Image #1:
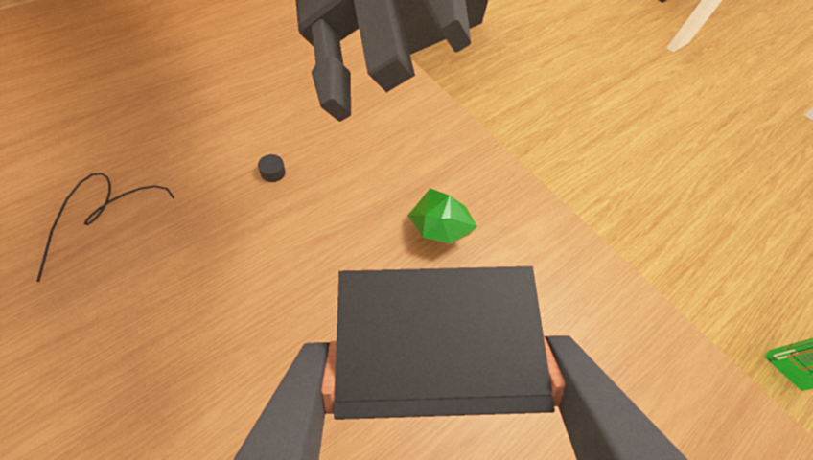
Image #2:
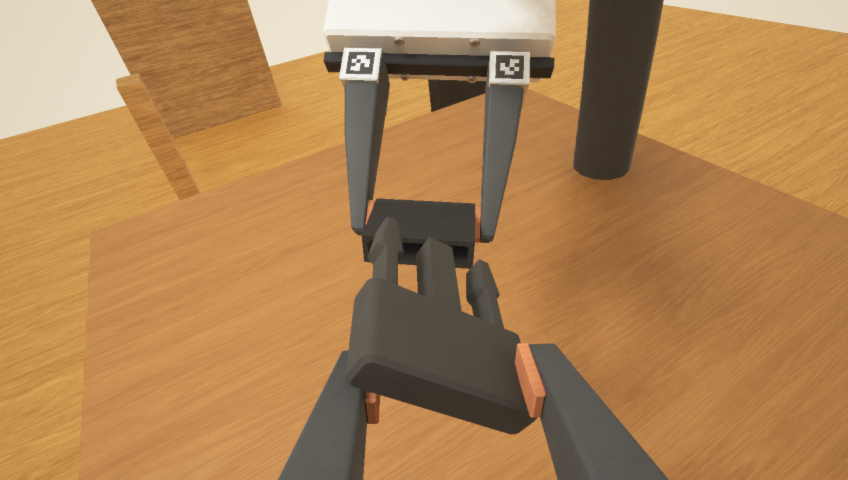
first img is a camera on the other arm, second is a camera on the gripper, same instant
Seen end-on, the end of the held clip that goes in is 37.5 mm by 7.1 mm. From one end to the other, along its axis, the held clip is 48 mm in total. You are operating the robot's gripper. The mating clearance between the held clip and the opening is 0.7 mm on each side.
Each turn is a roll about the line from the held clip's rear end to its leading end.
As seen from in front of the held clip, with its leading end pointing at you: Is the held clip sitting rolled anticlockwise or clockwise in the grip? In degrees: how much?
Anticlockwise, 31°
